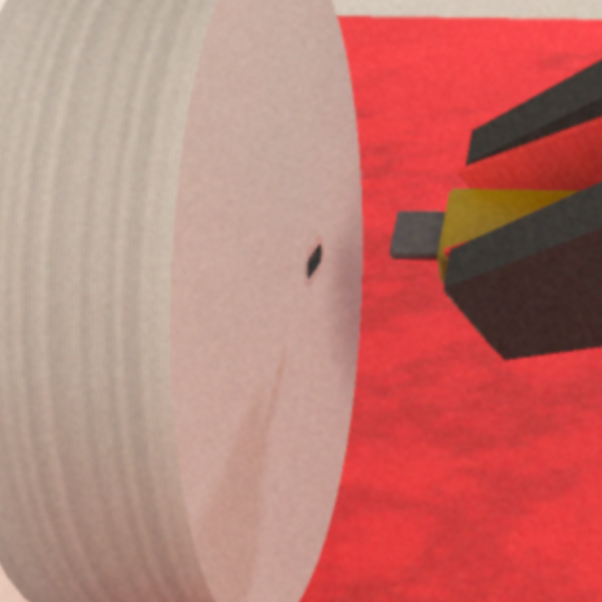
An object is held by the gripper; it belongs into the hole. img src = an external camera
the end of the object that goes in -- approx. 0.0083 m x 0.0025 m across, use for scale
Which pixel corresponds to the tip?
(394, 234)

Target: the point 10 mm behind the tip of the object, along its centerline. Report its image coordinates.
(467, 236)

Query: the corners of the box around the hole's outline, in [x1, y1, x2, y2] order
[306, 243, 321, 278]

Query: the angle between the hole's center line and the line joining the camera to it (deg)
75.8°

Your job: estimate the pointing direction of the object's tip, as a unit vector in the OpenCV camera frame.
[-0.97, -0.04, 0.22]

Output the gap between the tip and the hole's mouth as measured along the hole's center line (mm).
11.0 mm

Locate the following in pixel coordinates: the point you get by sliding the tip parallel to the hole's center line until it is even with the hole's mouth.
(315, 232)

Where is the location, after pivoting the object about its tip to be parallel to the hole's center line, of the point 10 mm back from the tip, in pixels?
(467, 236)

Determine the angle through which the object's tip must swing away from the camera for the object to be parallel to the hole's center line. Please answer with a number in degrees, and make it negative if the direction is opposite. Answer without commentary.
0.0

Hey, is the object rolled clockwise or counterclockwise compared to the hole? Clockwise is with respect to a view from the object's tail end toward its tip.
counterclockwise

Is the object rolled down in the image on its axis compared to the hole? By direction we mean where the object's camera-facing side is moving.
yes

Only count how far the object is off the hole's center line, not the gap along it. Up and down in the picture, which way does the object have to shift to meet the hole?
Down

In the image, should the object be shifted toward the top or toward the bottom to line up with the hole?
Toward the bottom

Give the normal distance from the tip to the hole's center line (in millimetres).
3.9 mm
